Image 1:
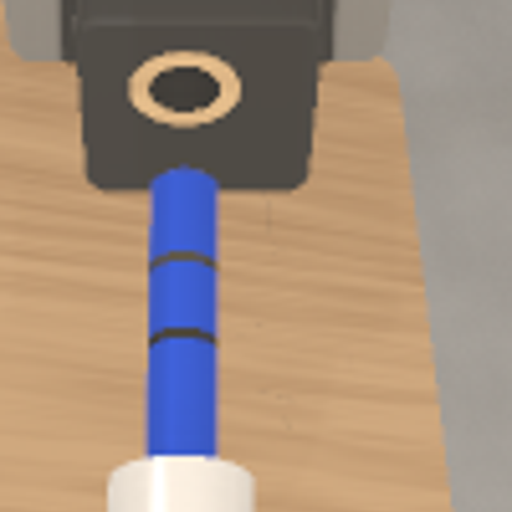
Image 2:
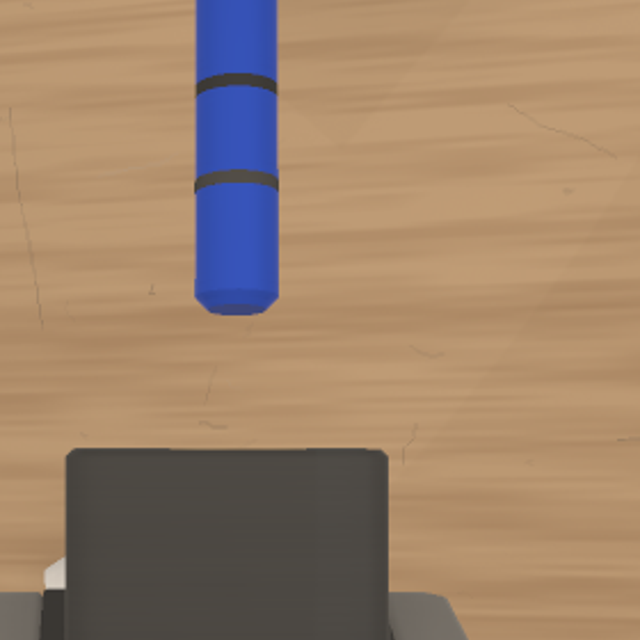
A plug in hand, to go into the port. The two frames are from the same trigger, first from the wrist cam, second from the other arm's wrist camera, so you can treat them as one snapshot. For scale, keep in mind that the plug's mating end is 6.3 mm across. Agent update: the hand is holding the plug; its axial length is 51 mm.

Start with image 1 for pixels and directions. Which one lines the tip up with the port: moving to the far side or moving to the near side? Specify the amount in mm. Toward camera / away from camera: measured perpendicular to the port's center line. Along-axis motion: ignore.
far side, 0.1 mm
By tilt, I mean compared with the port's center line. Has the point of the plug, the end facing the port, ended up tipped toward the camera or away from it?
Toward the camera
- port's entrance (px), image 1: (184, 89)
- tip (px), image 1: (184, 179)
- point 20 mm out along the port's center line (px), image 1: (184, 267)
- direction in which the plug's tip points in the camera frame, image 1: [0.01, -0.96, 0.28]
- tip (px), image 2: (236, 309)
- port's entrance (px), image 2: (237, 448)
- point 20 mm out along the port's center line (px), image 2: (236, 184)
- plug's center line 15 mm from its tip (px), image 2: (236, 118)
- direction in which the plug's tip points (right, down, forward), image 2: [-0.01, 0.99, -0.15]
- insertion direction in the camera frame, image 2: [0.00, 1.00, -0.04]
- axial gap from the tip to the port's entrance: 10.4 mm
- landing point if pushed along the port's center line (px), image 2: (237, 448)
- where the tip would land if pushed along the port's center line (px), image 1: (184, 88)
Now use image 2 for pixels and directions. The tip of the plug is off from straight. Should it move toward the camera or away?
away
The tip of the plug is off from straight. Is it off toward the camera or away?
toward
